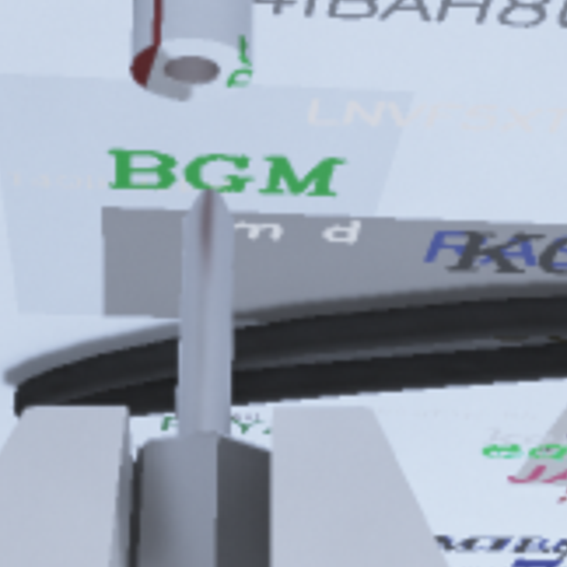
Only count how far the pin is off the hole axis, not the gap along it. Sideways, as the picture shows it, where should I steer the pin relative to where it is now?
Further left

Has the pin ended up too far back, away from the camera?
Yes

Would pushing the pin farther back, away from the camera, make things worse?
Yes

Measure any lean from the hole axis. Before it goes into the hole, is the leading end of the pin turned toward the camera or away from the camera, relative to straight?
away

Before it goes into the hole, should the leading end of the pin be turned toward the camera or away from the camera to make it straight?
toward
